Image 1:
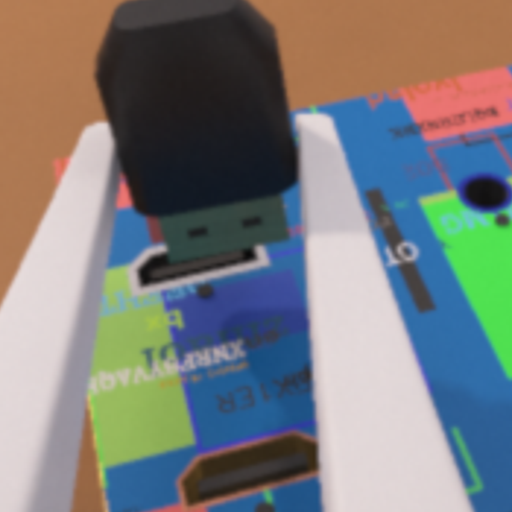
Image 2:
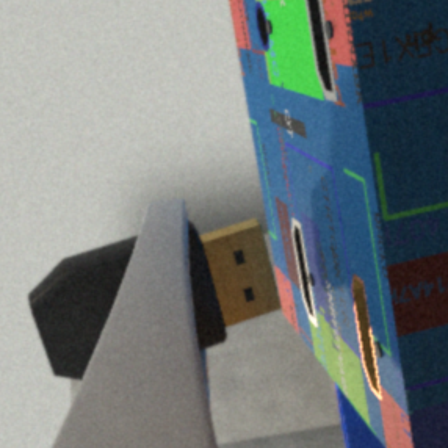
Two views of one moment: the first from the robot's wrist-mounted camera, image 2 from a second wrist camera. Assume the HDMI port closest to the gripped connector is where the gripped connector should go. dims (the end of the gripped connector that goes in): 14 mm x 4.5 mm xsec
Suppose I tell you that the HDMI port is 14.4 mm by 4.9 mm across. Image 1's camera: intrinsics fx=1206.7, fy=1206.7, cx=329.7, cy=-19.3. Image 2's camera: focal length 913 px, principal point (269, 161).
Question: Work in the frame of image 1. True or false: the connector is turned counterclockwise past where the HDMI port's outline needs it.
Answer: False
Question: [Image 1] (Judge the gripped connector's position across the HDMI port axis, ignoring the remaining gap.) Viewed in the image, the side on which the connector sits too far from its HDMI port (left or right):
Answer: Right
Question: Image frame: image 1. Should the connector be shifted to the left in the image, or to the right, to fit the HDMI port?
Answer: It should be shifted to the left.
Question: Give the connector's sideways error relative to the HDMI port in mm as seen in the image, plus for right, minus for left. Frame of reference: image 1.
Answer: +4 mm
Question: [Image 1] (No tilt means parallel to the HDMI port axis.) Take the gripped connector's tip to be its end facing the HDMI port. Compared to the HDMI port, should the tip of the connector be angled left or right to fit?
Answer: Left.
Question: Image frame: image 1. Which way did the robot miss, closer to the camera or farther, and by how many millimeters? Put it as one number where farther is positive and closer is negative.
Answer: -3 mm
